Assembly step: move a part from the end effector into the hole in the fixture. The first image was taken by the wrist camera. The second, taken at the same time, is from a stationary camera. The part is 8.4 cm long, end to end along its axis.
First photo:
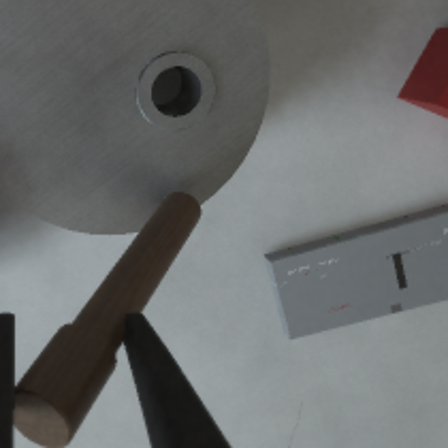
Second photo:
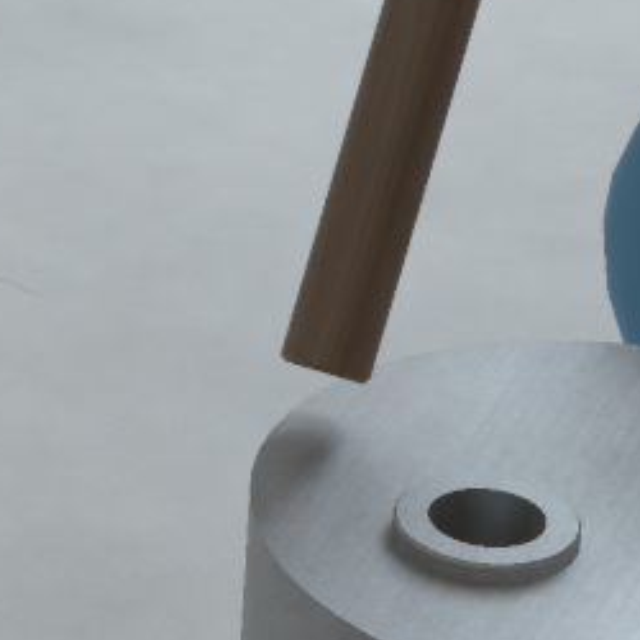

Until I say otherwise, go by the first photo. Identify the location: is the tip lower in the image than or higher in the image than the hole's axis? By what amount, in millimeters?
31.8 mm lower
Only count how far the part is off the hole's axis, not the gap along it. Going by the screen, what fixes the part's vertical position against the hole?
Bring it higher
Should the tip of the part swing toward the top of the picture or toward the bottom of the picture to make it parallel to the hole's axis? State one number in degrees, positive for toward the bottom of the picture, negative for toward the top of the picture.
16
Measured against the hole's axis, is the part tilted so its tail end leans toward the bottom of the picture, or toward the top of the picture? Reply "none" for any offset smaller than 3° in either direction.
Down
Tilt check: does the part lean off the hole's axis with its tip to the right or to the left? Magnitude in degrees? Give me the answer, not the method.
25° right
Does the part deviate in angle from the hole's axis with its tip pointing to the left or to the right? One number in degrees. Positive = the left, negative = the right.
-25
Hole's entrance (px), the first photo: (176, 91)
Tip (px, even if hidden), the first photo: (182, 208)
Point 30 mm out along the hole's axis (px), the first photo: (195, 102)
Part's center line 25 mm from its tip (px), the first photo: (150, 255)
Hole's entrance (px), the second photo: (487, 517)
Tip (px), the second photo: (323, 372)
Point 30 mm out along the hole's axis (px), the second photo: (509, 280)
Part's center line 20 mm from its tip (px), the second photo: (369, 213)
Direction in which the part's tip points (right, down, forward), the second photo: [-0.28, 0.96, -0.01]
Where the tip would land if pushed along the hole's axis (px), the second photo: (321, 402)
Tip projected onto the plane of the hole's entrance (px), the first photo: (179, 205)
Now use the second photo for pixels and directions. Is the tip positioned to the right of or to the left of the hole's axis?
Left
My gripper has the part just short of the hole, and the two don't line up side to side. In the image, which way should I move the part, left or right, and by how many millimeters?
Right, 20.4 mm
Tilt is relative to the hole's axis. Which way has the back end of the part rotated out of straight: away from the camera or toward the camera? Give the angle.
Away from the camera, 28°
